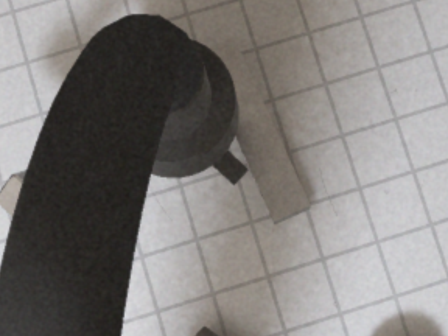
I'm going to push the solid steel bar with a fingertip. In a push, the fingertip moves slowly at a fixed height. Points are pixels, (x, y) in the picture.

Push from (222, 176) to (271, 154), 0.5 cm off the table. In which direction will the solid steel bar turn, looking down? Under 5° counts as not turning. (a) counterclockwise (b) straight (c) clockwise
a
